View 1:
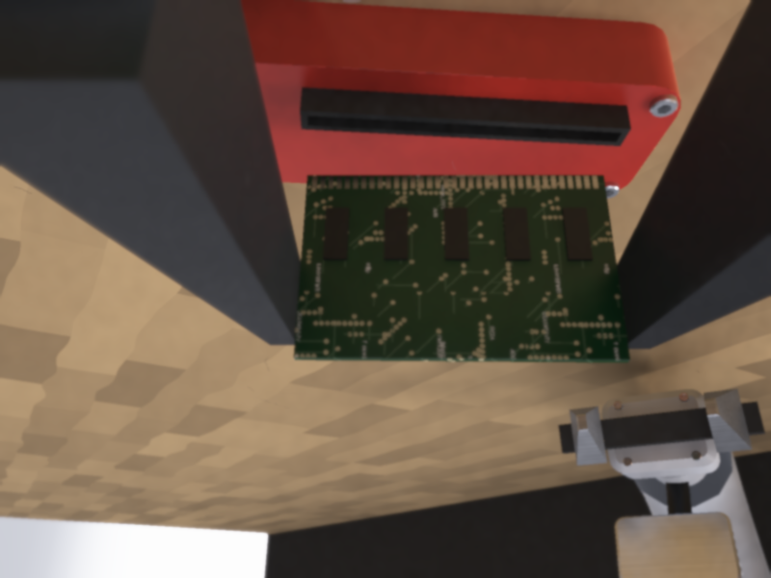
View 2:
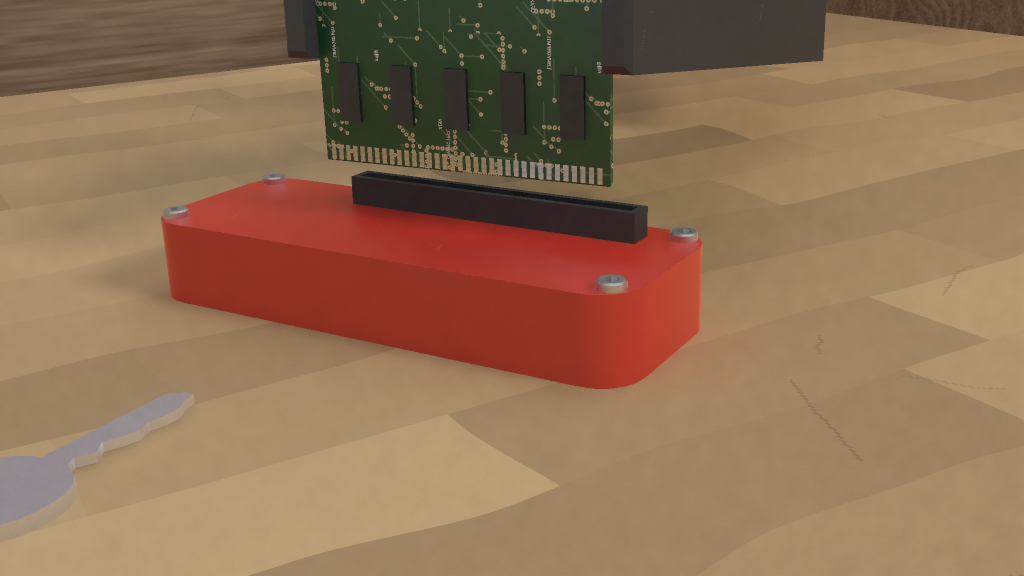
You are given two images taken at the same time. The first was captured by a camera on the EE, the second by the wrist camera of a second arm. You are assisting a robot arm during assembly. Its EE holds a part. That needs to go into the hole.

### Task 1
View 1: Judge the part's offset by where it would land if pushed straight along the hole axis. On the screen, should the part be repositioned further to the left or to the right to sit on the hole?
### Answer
It should be repositioned further to the right.

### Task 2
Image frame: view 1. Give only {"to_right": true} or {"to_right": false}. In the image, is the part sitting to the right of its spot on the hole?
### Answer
{"to_right": false}

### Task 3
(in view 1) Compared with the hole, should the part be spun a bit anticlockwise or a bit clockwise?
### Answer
clockwise

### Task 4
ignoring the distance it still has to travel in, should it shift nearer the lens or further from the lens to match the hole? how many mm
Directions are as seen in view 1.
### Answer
nearer the lens, 9.5 mm

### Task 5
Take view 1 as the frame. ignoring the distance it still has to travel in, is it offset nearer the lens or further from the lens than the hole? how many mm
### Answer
further from the lens, 9.5 mm
